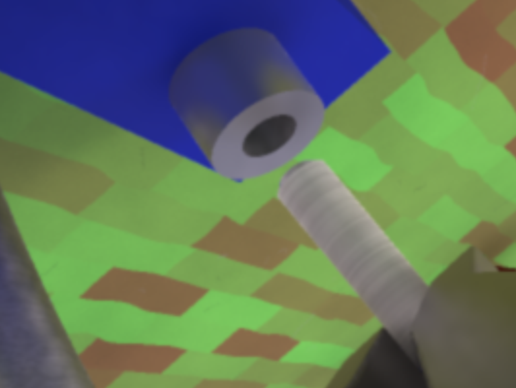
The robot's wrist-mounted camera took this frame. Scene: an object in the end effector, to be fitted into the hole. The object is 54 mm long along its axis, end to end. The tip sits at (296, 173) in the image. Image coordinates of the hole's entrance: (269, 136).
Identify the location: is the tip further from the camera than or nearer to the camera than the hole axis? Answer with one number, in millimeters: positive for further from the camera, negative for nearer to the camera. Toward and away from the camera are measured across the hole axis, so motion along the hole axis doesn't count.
+3
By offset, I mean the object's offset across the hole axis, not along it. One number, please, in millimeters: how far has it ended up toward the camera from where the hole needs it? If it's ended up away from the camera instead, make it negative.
-3 mm
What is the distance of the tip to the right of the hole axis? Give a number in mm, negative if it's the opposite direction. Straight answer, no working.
0
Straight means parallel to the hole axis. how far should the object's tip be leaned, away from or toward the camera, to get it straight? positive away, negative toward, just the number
+7°
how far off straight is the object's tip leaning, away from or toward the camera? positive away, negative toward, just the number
-7°
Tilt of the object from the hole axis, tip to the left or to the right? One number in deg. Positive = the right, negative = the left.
-4
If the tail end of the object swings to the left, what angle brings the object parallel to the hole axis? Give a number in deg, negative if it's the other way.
+4
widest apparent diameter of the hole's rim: 61 px
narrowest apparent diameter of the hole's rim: 32 px
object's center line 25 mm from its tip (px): (397, 296)
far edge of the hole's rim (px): (278, 149)
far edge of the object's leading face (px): (300, 179)
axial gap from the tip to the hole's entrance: 6 mm
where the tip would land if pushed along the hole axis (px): (275, 143)
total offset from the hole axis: 3 mm
